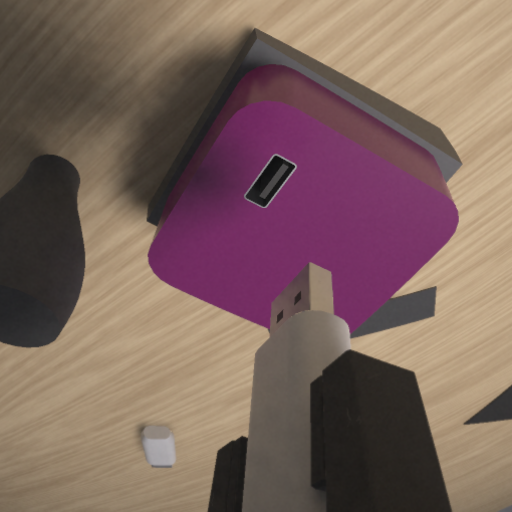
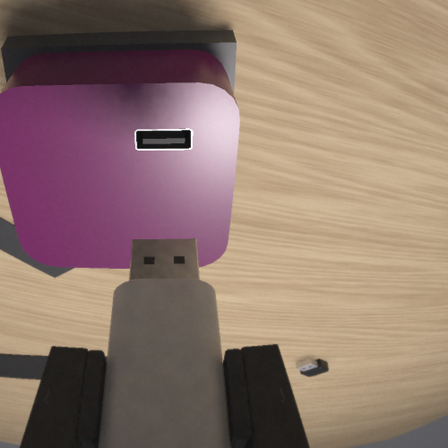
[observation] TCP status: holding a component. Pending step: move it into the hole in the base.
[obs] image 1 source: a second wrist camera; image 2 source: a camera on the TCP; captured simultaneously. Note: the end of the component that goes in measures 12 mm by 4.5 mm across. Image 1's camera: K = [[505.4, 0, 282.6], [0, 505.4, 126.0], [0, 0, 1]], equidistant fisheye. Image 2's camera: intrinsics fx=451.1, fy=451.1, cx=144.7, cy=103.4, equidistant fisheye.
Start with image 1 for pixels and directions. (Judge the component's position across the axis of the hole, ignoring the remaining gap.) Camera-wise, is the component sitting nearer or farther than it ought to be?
farther
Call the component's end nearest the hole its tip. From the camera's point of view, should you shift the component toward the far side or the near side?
The near side
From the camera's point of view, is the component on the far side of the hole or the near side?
The far side
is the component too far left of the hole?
no
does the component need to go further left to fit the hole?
yes
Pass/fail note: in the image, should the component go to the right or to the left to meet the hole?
To the left
